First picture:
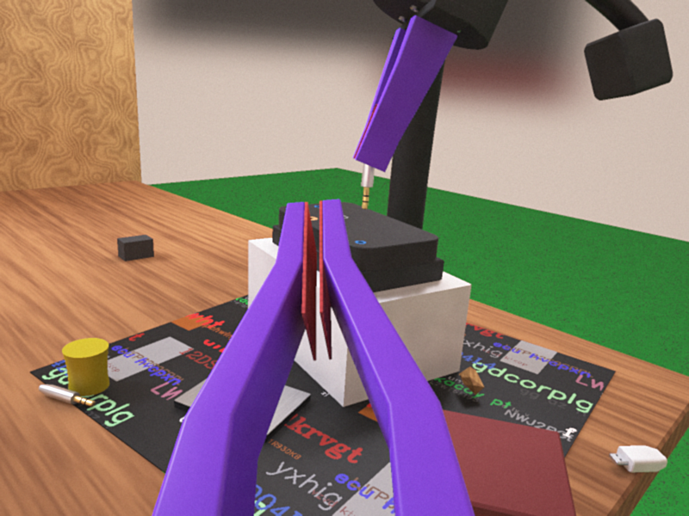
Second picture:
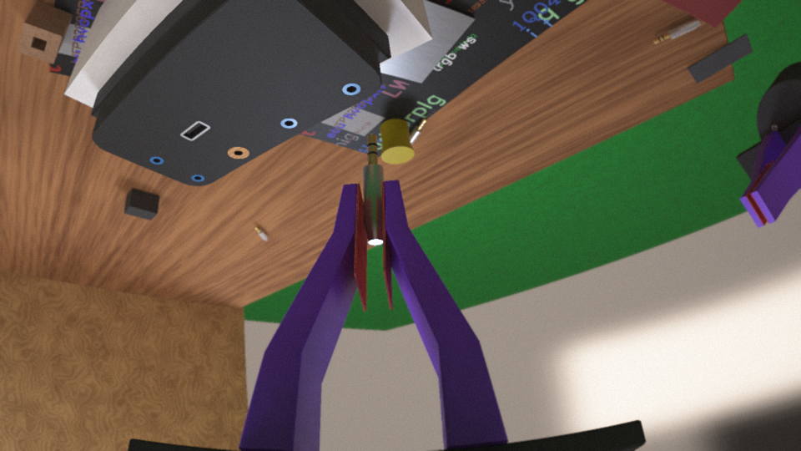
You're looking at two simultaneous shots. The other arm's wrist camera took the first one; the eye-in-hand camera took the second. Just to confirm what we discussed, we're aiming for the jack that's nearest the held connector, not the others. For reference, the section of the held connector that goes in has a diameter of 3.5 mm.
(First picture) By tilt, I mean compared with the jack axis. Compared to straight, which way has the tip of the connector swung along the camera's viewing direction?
Toward the camera
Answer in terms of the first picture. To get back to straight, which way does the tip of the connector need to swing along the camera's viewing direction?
Away from the camera
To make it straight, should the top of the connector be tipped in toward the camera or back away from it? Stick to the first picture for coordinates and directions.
It should be tipped 3 degrees in toward the camera.
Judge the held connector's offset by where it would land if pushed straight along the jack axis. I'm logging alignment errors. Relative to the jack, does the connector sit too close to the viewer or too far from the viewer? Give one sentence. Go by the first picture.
It sits too close to the viewer.
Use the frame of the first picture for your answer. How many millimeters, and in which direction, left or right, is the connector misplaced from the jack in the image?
1.1 mm, right
